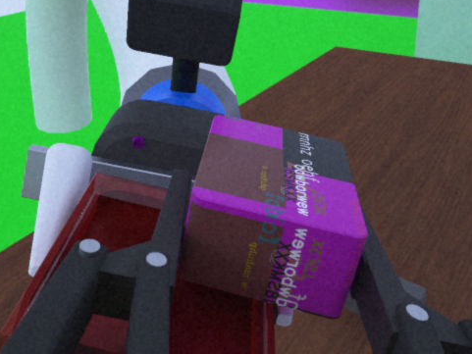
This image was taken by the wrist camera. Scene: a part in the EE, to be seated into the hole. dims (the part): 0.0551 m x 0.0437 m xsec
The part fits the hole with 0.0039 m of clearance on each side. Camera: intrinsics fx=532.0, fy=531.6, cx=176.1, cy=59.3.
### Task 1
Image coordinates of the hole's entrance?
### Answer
[164, 259]

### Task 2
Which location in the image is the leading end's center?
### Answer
[259, 236]

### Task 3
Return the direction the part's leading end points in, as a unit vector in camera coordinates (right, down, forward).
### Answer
[-0.17, 0.94, 0.31]

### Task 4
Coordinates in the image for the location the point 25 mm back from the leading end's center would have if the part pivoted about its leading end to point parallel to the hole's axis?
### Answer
[278, 165]

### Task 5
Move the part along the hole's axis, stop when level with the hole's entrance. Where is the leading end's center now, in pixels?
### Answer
[259, 237]

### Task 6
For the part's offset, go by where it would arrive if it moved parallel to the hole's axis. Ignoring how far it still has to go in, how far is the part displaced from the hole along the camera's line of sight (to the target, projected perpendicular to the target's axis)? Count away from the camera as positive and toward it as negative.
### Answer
+21.7 mm

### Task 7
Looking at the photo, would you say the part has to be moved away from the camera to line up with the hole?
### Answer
No

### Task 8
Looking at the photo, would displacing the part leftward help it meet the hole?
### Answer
Yes

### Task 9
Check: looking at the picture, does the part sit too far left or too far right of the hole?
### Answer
Too far right

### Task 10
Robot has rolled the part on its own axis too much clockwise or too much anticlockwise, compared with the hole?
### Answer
clockwise

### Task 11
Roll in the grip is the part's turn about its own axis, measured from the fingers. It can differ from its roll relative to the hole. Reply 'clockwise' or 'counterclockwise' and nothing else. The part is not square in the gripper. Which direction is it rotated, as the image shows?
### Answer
clockwise

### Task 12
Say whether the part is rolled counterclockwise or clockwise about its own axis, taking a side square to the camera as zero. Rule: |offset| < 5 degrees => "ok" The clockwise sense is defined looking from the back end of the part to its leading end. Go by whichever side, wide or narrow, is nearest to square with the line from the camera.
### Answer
counterclockwise
